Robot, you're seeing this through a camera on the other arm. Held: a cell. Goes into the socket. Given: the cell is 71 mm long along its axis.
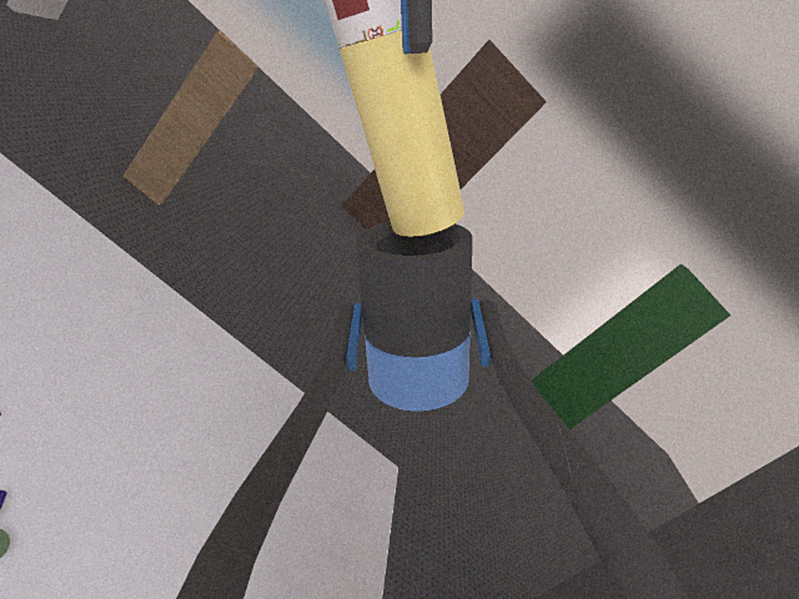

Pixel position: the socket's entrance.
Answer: [414, 237]

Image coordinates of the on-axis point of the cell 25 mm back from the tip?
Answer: [406, 133]

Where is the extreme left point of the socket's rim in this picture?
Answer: [375, 238]

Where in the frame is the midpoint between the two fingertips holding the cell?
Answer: [392, 53]

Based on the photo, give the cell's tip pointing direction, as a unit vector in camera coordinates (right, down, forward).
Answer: [0.26, 0.83, 0.49]

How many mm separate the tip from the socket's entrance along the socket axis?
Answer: 4 mm

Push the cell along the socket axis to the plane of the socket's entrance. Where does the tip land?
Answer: [428, 233]

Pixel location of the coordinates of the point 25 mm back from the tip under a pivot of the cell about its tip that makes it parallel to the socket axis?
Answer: [426, 128]

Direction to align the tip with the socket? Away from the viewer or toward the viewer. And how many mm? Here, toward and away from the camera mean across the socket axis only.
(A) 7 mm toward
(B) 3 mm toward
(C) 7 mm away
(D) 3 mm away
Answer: B

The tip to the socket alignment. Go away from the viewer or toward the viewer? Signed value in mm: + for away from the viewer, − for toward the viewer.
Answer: -3

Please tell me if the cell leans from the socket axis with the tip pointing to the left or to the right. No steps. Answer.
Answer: Right

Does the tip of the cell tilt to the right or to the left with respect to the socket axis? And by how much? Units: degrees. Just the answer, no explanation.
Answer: 12 degrees right

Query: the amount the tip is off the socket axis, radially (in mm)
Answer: 5
